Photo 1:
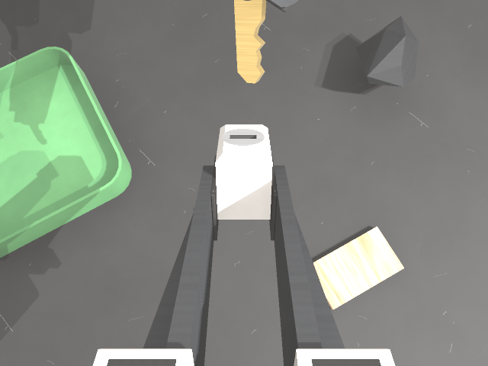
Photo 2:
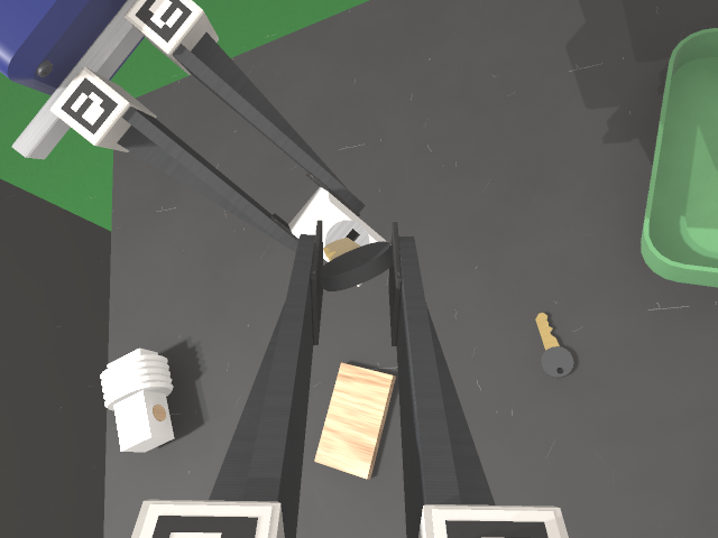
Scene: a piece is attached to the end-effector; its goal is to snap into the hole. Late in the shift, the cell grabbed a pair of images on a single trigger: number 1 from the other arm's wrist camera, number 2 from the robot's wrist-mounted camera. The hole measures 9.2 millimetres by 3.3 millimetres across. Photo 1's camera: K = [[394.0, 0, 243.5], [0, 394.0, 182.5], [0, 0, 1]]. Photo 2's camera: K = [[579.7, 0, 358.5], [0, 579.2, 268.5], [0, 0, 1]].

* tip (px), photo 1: [252, 81]
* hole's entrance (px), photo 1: [243, 136]
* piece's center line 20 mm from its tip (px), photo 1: [250, 10]
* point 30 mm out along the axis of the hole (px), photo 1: [243, 46]
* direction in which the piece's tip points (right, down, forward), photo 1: [0.04, 0.87, 0.49]
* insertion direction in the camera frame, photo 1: [0.00, 0.87, 0.50]
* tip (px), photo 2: [333, 246]
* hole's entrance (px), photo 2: [347, 242]
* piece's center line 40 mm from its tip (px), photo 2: [364, 272]
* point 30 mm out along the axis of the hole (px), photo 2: [364, 259]
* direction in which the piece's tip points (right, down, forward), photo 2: [-0.21, -0.18, 0.96]
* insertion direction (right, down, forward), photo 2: [-0.18, -0.21, 0.96]
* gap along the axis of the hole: 0.0210 m
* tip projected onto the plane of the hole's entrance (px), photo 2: [324, 235]
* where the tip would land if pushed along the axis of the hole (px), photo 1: [252, 145]
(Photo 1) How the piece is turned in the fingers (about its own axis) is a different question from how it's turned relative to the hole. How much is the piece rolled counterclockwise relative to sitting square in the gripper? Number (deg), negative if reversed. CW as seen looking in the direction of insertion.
24
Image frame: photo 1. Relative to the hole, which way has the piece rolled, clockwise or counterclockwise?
clockwise
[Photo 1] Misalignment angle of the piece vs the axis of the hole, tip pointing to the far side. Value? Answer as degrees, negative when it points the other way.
-1
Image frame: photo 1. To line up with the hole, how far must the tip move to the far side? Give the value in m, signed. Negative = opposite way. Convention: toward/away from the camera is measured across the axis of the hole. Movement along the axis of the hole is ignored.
0.0072
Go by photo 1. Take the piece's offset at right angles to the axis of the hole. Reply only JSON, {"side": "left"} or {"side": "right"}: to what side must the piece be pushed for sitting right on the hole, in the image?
{"side": "left"}
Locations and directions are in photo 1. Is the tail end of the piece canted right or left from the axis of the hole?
left
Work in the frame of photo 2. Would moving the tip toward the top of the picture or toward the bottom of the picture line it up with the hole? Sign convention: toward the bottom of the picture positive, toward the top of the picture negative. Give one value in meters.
0.0025
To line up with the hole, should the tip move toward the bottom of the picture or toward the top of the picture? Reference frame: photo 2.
down
